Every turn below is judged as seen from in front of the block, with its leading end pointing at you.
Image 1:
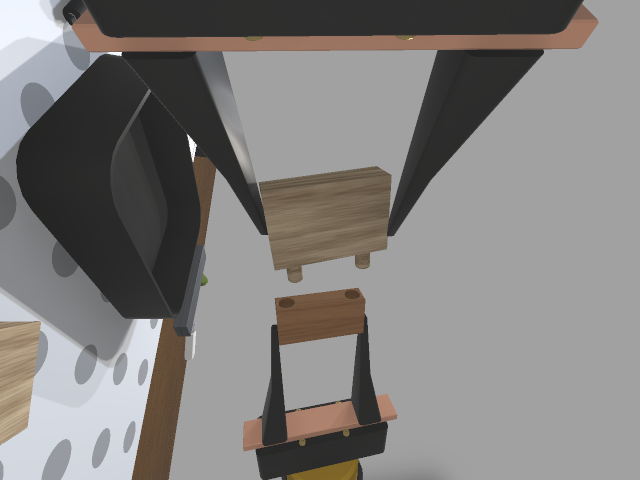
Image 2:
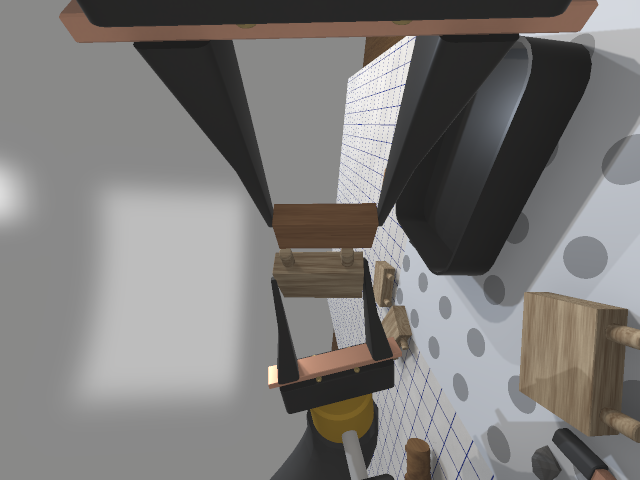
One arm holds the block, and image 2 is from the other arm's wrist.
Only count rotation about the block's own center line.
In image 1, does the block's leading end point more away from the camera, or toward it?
Away
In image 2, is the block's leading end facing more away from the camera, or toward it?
Toward
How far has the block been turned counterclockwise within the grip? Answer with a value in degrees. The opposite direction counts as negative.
-15
